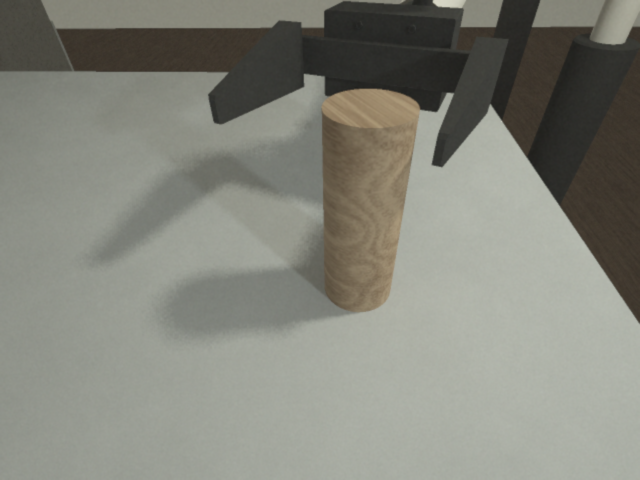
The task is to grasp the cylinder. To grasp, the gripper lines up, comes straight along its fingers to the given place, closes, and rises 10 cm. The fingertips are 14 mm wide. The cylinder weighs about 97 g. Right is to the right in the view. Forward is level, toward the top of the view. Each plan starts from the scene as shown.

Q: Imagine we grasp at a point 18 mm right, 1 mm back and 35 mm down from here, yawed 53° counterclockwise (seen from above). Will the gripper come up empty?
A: No

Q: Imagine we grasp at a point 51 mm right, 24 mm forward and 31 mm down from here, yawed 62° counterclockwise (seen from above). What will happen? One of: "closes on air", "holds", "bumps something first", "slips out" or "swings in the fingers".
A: bumps something first

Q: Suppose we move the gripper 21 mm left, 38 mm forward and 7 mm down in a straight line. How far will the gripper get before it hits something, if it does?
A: About 13 mm

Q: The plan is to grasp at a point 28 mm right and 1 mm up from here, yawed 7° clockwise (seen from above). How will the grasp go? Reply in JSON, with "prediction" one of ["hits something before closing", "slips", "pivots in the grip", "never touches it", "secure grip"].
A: {"prediction": "secure grip"}

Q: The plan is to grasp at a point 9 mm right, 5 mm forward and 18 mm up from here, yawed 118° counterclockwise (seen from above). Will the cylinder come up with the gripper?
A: No.

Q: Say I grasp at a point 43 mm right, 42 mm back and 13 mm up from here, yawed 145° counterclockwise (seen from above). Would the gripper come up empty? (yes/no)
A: yes

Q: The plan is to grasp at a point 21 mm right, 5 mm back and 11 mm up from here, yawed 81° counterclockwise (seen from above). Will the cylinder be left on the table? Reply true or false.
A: false

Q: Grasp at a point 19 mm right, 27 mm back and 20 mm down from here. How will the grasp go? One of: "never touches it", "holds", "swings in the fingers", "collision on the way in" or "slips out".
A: holds

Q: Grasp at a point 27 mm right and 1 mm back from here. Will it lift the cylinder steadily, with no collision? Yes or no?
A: Yes

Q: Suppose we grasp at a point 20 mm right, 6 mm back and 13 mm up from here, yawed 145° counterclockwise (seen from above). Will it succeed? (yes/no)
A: yes
